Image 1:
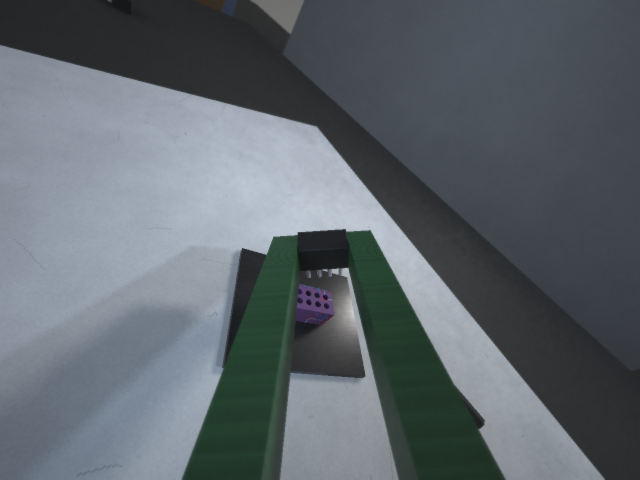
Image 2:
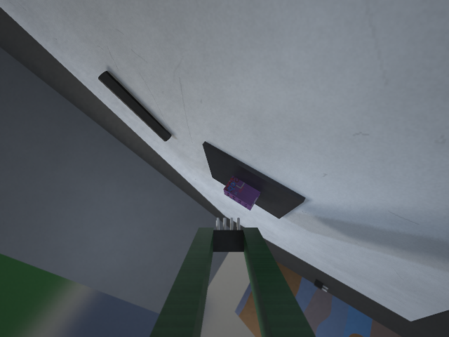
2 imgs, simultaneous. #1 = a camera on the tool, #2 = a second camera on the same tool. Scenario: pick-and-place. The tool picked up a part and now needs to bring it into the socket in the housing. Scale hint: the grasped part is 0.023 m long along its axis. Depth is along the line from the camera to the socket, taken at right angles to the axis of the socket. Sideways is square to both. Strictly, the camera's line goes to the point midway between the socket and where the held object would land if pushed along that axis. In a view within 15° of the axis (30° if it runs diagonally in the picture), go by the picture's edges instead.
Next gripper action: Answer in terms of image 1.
Tilt the part's rear end 25° right and 23° farther from the camera, pivoting on its leading end. Turn it 2° counterclockwise, as seen from its rear end. Move the part 5.6 mm right and 5.1 mm closer to the camera. Then slide it straight in.
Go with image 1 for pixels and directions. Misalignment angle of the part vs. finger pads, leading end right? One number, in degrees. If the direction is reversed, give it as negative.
0
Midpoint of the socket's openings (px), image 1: (313, 298)
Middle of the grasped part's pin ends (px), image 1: (324, 271)
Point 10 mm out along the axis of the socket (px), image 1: (323, 288)
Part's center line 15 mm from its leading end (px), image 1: (323, 251)
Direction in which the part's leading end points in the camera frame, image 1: [0.05, 0.67, 0.74]
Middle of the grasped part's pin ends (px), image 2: (228, 218)
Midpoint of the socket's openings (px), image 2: (237, 200)
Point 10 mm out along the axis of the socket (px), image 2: (229, 211)
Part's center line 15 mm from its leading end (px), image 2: (228, 239)
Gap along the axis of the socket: 13.9 mm
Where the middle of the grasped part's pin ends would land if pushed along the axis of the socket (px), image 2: (238, 203)
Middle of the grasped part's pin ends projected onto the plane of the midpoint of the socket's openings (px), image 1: (310, 285)
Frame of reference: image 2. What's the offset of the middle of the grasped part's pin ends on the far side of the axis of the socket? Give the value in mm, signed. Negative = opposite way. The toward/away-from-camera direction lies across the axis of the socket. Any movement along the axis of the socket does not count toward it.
7.3
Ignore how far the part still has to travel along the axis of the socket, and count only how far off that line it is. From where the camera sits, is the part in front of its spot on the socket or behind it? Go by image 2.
behind
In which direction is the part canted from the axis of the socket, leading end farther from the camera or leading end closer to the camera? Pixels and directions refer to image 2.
Farther
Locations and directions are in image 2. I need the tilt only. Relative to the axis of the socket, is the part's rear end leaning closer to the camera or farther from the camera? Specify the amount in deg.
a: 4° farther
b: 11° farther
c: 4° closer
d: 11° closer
c
